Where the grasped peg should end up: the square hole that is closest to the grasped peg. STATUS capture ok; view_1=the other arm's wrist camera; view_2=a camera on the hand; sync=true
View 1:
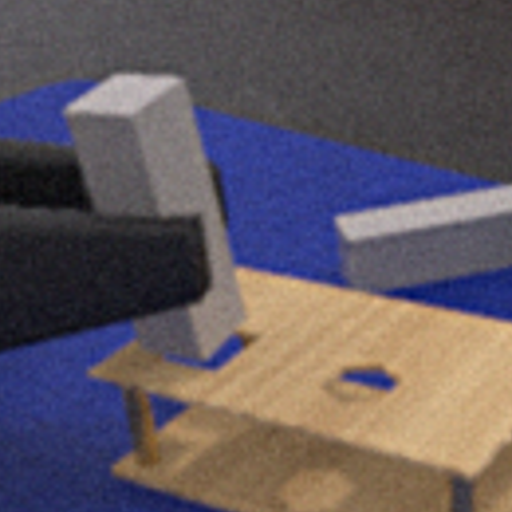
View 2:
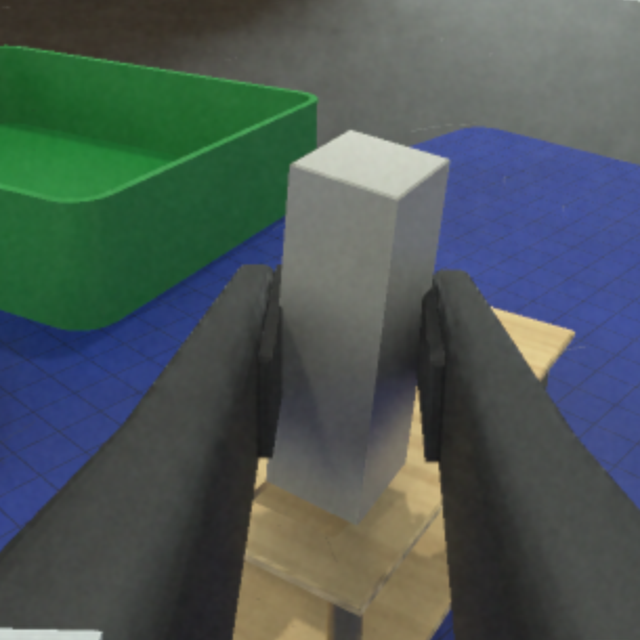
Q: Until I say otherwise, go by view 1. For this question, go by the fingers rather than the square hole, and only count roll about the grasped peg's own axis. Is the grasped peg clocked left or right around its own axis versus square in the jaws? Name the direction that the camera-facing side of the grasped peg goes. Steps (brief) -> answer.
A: Across its leading end, its midline runs from (164, 330) to (226, 341)
Square in the fingers, that would run from (157, 340) to (233, 330)
So it's rolled about 28° left
Answer: Left
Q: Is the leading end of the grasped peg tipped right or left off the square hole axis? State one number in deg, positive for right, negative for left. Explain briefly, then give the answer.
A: Leading end at (195, 335)
50 mm back along its center line: (124, 95)
If it were straight, that would be at (150, 85)
The difference has a component of 27.4 px left
At about 5.81 px/mm, that's 27.4 / 5.81 = 4.7 mm
Its tail end leans asin(4.7 / 50) = 5° that way, so its leading end points right
Answer: 5
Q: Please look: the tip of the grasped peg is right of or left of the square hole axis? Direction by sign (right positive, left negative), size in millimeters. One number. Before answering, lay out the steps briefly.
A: Leading end at (195, 335), square hole at (208, 346)
Gap along the axis ≈ 4.0 mm
Pushed straight in, it lands at (198, 353)
Its miss has a component of 11.1 px left
Scale that way ≈ 5.13 px/mm
Offset = 11.1 / 5.13 = 2.2 mm
Answer: -2.2
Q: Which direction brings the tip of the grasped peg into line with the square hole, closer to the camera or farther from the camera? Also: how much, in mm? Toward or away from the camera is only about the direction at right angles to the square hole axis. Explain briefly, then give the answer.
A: View 1: leading end at (195, 335), square hole at (208, 346)
View 2: leading end at (337, 472), square hole at (319, 487)
Let g be the gap along the axis, d the offset away from view 1's camera, and s the offset to the right in view 1
s ≈ -2.2 mm
In view 1 it looks 2.5 mm out along the axis: 0.88 g + 0.47 d = 2.5
In view 2 it looks 2.6 mm across the axis (right is positive): -0.98 d - 0.18 s = 2.6
Solving: g = 4.0 mm, d = -2.2 mm
Answer: 2.2 mm farther
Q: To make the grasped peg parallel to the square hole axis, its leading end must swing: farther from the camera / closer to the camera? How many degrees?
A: 3° closer
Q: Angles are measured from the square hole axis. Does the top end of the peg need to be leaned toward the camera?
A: No
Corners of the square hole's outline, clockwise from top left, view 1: (153, 356), (201, 321), (263, 336), (215, 372)
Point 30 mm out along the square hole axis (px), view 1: (184, 205)
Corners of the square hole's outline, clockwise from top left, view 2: (246, 498), (305, 444), (389, 477), (335, 538)
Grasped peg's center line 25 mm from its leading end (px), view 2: (353, 329)
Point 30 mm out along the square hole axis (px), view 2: (321, 308)
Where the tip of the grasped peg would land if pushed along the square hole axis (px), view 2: (336, 495)
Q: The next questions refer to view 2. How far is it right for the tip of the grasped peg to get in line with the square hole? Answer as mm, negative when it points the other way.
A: -2.7
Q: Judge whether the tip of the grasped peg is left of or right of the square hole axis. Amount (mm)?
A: 2.7 mm right
